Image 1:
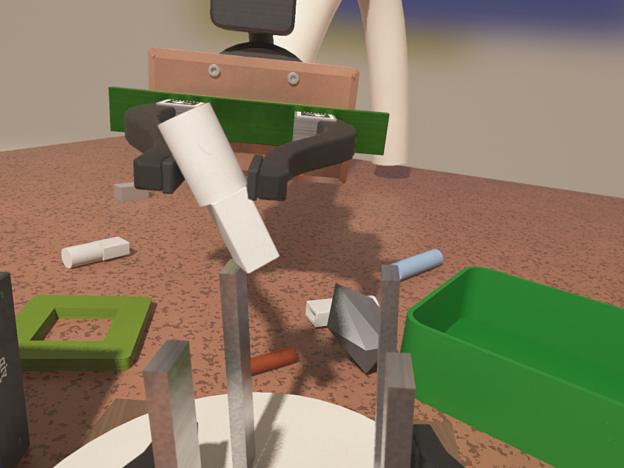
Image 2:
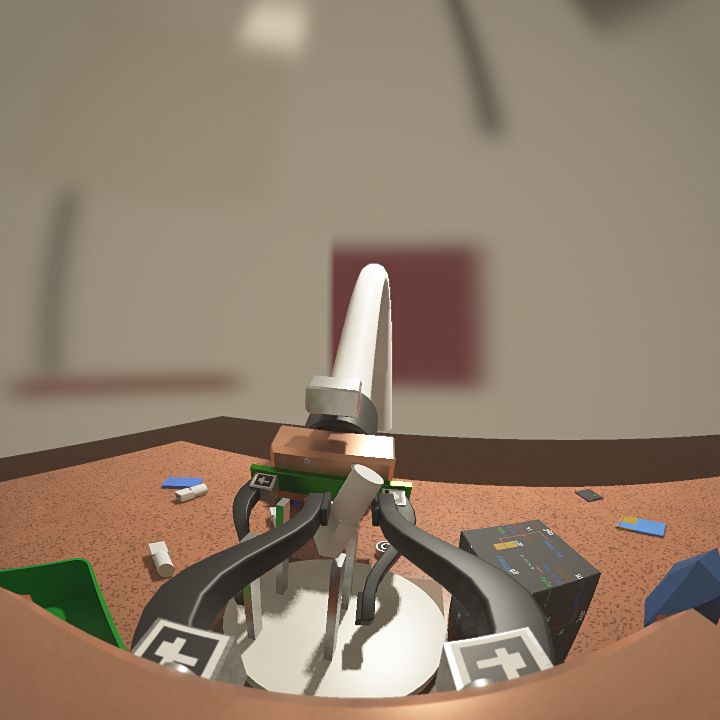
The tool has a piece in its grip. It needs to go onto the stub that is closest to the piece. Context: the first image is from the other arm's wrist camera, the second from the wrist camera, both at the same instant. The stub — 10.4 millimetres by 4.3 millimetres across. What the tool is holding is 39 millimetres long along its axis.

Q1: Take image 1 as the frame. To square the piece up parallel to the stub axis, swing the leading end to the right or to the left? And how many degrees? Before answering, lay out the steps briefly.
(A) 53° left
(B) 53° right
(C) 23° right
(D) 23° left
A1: Leading end at (256, 259)
30 mm back along its center line: (202, 151)
If it were straight, that would be at (251, 140)
The difference has a component of 49.8 px to the left
At about 4.3 px/mm, that's 49.8 / 4.3 = 11.6 mm
Its tail end leans asin(11.6 / 30) = 23° that way, so its leading end points to the right
Answer: D
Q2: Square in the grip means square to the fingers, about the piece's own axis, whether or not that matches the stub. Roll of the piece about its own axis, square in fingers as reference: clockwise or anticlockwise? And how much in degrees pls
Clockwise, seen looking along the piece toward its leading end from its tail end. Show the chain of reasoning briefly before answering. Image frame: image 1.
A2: Across its leading end, its midline runs from (241, 268) to (271, 251)
Square in the fingers, that would run from (240, 266) to (272, 253)
So it's rolled about 21° anticlockwise
Answer: Anticlockwise, 21°
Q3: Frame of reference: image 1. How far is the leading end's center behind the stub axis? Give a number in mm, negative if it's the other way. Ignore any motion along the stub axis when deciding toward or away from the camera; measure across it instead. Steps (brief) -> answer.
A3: Image 1: leading end at (256, 259), stub at (232, 266)
Image 2: leading end at (324, 546), stub at (338, 559)
Let g be the gap along the axis, d the offset away from image 1's camera, and s the offset to the right in image 1
s ≈ 6.2 mm
In image 1 it looks 1.2 mm out along the axis: 0.93 g + 0.36 d - 0.01 s = 1.2
In image 2 it looks 5.3 mm out along the axis: 0.81 g - 0.58 d - 0.06 s = 5.3
Solving: g = 3.3 mm, d = -5.1 mm
Answer: -5.1
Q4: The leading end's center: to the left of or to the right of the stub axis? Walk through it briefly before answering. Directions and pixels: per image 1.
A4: Leading end at (256, 259), stub at (232, 266)
Gap along the axis ≈ 3.4 mm
Pushed straight on, it lands at (257, 272)
Its miss has a component of 24.0 px to the right
Scale that way ≈ 3.87 px/mm
Offset = 24.0 / 3.87 = 6.2 mm
Answer: Right
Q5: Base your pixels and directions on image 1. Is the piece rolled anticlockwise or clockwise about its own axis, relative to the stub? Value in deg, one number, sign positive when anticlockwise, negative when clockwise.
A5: 30
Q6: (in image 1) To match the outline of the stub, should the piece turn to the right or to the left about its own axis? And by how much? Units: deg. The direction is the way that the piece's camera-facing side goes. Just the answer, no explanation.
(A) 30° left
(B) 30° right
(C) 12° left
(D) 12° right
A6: A
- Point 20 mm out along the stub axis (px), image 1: (228, 192)
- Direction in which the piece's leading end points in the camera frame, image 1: [0.39, 0.87, 0.29]
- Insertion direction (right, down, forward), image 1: [0.01, 0.95, 0.31]
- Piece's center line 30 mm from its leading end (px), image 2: (357, 492)
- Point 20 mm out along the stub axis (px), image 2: (342, 520)
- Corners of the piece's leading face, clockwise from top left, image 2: (311, 532), (329, 537), (337, 559), (319, 555)
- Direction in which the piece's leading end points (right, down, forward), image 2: [-0.48, 0.88, 0.04]
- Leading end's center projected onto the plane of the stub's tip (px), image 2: (323, 552)
